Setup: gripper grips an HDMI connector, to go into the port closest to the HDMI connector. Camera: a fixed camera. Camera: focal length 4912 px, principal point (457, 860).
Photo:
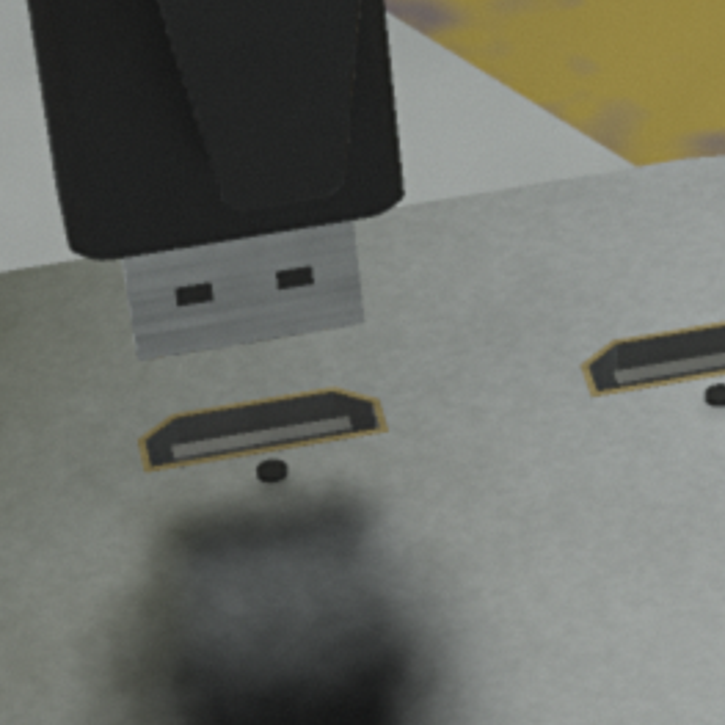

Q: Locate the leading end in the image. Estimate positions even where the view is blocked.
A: (247, 325)

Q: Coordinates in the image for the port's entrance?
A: (260, 426)

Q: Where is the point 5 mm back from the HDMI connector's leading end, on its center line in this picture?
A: (238, 256)

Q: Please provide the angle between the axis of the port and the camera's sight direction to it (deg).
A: 55.7 degrees

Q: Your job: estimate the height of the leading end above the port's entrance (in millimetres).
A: 7.5 mm

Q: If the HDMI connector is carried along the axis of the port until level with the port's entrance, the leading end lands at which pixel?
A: (260, 426)

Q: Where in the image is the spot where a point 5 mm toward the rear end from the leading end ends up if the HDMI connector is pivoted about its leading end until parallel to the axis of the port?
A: (238, 256)

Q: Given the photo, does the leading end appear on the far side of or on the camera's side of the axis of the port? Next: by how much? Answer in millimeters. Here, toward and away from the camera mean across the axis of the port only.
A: 0.0 mm

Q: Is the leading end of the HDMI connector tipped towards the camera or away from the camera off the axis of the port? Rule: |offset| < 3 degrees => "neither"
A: neither
